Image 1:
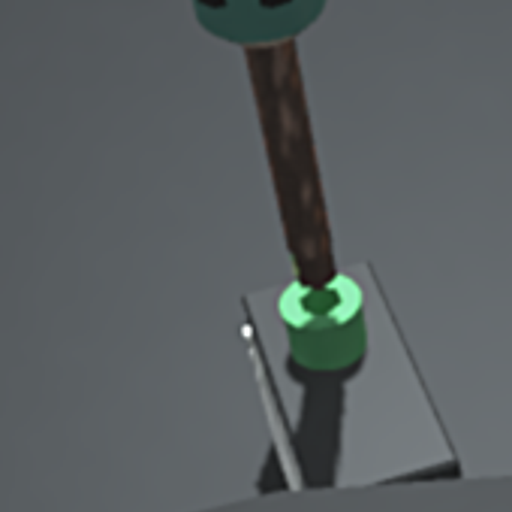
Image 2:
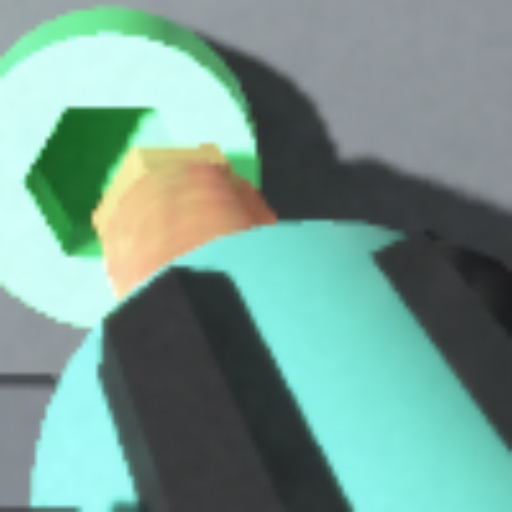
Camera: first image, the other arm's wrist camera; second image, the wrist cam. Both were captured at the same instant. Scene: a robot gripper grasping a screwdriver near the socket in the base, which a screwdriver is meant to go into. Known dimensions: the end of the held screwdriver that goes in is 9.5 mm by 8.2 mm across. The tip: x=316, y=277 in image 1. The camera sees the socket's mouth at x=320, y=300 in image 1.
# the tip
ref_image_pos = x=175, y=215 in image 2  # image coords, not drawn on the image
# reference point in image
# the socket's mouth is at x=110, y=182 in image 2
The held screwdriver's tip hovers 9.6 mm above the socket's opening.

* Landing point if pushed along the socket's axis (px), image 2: x=175, y=187
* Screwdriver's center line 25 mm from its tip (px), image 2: x=217, y=300
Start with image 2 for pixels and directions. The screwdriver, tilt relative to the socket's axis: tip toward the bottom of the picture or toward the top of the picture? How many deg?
0°
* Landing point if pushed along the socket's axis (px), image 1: x=323, y=312
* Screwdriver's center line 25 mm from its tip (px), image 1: x=298, y=187
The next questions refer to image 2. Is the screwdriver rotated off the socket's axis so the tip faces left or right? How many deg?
5° left
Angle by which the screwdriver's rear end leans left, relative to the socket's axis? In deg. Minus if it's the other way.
-5
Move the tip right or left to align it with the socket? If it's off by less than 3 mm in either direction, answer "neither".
Left
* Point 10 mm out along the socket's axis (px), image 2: x=107, y=211
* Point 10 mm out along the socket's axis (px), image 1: x=312, y=265
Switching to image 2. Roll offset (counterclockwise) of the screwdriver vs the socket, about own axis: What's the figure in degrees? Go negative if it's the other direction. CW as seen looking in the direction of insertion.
1
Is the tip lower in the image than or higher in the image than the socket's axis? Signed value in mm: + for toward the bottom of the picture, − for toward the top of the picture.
0.3
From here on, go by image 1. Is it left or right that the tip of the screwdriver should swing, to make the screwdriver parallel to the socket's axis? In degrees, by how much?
0°
